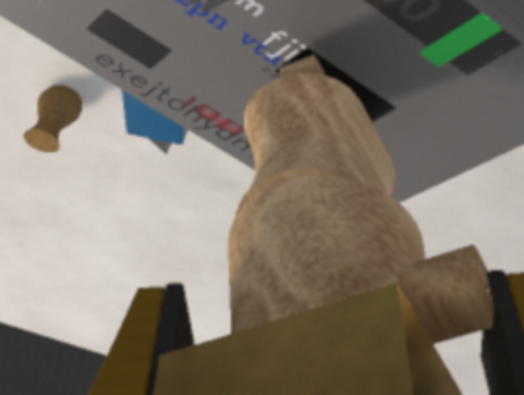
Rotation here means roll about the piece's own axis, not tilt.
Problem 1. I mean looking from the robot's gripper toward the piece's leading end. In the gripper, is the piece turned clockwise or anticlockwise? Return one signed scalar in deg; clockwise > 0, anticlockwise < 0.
-21

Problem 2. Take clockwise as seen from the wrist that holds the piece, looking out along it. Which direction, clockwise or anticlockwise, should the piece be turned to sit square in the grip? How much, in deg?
clockwise, 21°

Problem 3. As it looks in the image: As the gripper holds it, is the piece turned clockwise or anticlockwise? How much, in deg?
anticlockwise, 21°
